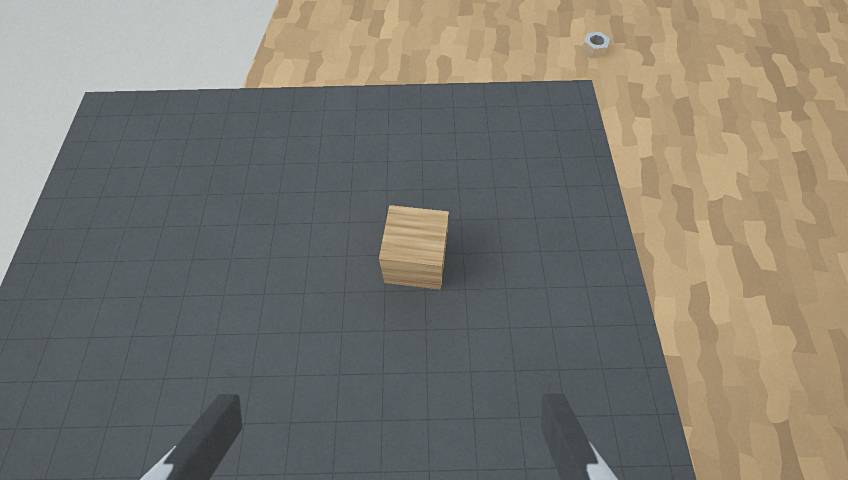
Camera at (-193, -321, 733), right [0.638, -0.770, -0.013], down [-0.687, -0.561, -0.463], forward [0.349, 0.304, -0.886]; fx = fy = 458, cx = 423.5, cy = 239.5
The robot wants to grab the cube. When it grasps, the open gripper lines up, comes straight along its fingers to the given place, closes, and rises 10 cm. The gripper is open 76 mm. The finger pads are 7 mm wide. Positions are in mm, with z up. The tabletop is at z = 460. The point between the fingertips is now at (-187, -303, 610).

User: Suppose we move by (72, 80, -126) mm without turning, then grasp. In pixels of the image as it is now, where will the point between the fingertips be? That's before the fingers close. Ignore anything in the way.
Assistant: (386, 252)

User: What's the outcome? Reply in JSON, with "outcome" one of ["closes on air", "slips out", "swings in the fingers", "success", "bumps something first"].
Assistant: {"outcome": "success"}
